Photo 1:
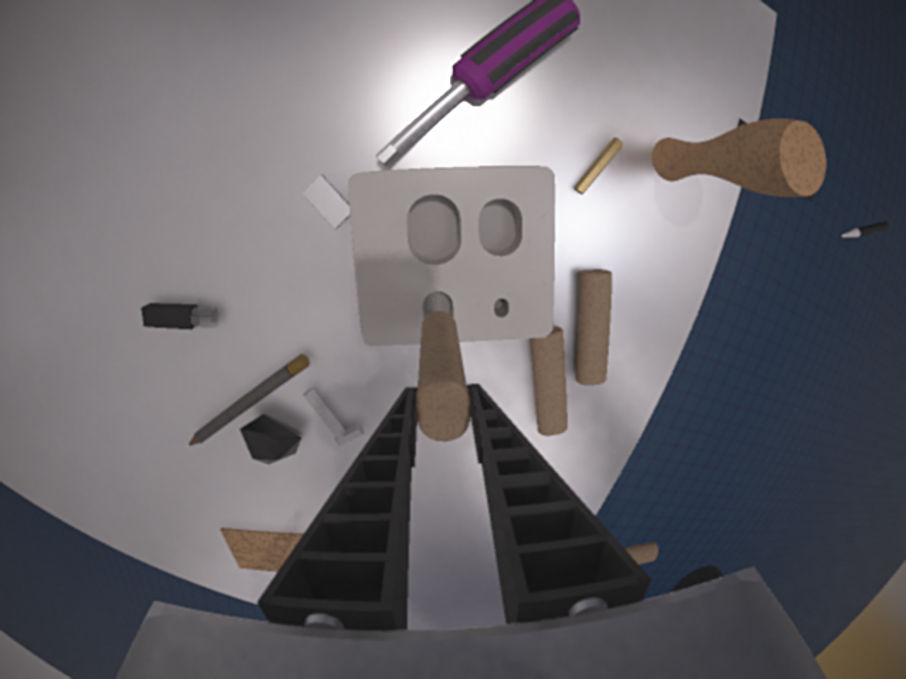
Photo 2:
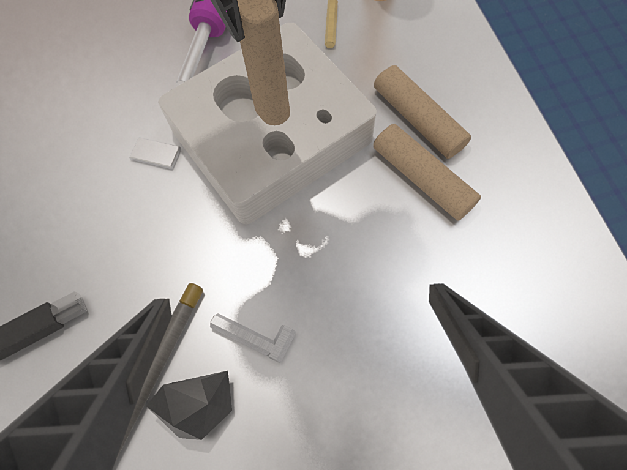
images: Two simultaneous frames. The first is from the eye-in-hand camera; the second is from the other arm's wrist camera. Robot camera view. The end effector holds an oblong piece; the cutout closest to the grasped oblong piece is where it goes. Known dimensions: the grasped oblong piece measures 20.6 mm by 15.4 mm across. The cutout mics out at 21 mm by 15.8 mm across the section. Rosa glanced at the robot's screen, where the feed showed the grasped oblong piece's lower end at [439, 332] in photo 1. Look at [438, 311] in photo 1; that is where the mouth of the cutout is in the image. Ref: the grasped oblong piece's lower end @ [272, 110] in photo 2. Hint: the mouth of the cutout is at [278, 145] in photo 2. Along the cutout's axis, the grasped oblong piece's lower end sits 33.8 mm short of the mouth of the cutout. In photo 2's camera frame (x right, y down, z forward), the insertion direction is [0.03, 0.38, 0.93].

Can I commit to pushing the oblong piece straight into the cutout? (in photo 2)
Yes. It's lined up and straight, so guide it straight in.

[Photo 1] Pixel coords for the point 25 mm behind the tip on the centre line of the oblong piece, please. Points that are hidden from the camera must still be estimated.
[440, 354]

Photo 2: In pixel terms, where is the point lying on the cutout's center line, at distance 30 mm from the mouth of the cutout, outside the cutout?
[273, 114]

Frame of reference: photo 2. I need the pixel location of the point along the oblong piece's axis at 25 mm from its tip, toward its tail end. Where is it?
[267, 79]

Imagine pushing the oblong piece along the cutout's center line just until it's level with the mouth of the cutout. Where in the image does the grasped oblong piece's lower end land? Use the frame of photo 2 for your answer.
[278, 145]

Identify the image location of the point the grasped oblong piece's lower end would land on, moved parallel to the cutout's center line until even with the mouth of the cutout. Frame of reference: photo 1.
[438, 310]

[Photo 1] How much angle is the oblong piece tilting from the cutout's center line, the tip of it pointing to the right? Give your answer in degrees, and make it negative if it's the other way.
0

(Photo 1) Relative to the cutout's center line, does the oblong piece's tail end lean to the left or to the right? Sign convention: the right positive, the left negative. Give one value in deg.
0
